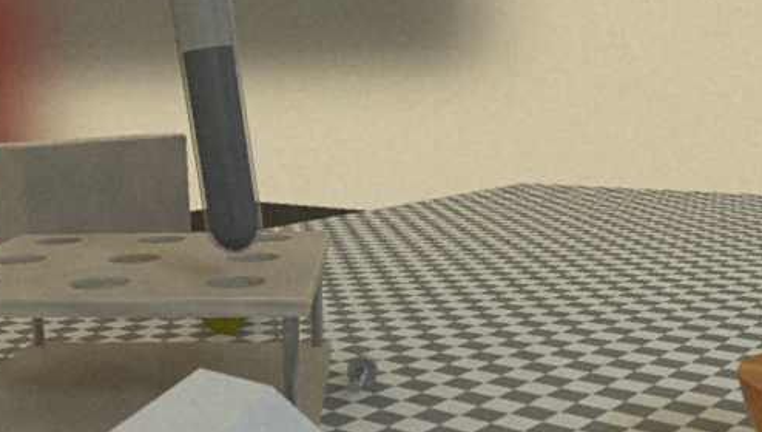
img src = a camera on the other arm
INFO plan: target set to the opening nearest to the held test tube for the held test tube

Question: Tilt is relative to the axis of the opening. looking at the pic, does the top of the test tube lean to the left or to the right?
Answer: left
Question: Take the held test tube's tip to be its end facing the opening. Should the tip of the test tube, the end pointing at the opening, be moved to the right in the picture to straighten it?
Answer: No
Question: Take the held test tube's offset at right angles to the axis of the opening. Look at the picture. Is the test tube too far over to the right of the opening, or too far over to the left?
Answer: right
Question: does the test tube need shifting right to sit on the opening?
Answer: no
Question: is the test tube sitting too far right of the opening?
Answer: yes
